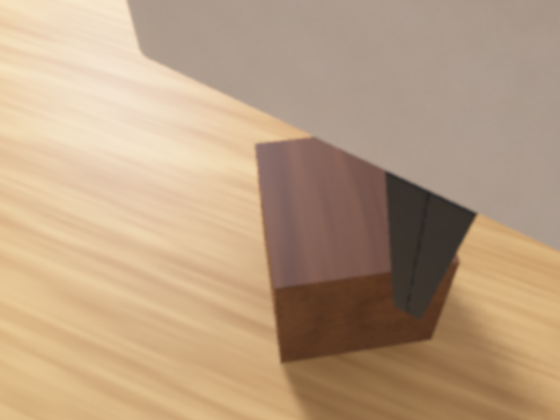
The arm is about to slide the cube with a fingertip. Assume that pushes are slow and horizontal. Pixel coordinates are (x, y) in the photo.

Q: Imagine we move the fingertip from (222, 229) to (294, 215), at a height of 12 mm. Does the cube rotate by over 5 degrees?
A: Yes.
